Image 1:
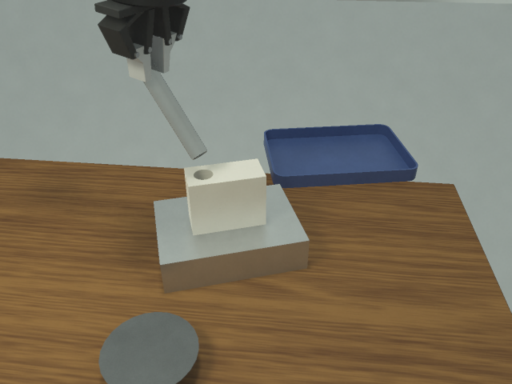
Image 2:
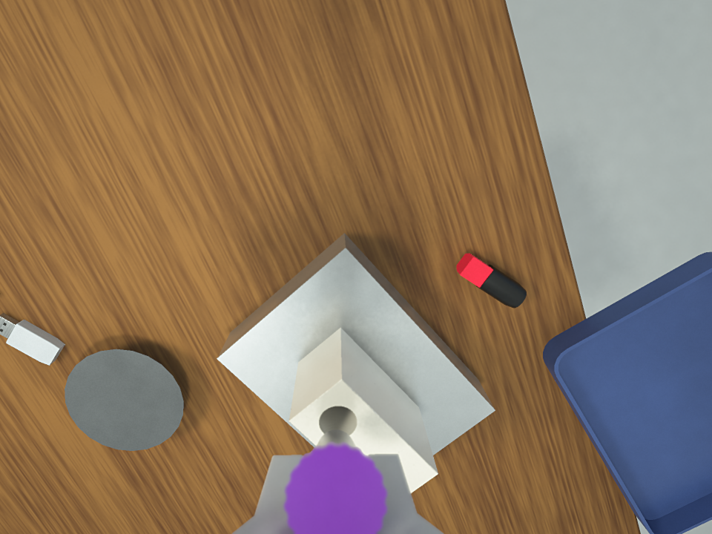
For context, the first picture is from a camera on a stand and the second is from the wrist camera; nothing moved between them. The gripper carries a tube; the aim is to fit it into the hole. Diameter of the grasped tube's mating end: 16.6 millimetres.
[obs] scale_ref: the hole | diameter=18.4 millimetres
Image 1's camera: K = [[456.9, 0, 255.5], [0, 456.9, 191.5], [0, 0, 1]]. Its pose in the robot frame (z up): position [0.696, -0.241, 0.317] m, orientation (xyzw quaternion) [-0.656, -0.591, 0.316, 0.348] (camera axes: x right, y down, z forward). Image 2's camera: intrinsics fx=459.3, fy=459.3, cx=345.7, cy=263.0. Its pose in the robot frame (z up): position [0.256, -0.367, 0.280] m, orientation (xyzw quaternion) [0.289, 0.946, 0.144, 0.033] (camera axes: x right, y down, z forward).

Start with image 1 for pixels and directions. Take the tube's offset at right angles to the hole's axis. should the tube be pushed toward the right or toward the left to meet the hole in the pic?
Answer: toward the right
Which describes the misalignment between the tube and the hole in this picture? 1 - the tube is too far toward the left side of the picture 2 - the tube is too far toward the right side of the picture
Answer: 1
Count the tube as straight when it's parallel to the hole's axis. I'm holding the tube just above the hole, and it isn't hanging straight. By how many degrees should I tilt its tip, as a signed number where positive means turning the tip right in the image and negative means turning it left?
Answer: -27°
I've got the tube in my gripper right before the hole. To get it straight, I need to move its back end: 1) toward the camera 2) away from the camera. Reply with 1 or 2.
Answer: 1
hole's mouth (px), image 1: (203, 174)
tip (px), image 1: (200, 155)
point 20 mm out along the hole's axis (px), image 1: (201, 155)
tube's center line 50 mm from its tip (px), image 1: (170, 106)
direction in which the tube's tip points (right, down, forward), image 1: [0.50, 0.83, 0.24]
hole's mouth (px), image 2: (338, 422)
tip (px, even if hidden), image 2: (335, 449)
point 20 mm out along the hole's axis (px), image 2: (338, 451)
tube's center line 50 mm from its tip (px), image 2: (335, 463)
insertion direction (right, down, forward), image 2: [-0.02, -0.29, 0.96]
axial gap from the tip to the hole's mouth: 21 mm
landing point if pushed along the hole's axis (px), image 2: (335, 420)
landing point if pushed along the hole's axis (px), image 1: (201, 174)
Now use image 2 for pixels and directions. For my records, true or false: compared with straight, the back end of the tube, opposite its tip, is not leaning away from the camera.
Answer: True
